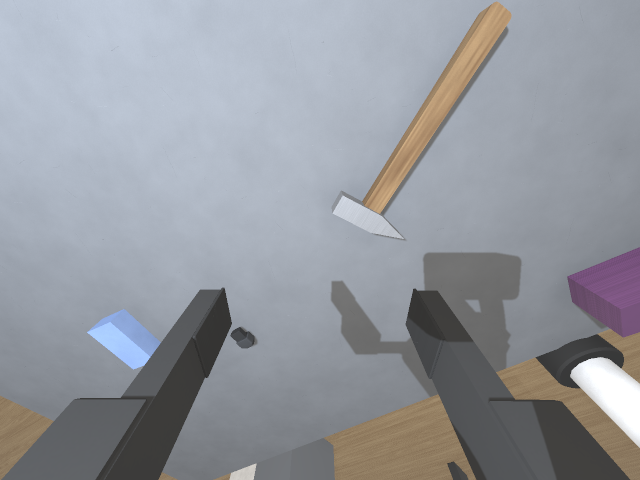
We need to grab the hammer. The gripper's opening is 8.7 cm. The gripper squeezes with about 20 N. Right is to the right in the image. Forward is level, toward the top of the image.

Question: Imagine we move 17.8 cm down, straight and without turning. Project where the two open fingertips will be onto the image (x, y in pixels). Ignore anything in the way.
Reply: (282, 200) and (357, 201)

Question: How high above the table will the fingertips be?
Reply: -1.8 cm

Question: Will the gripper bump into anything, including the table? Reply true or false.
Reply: true
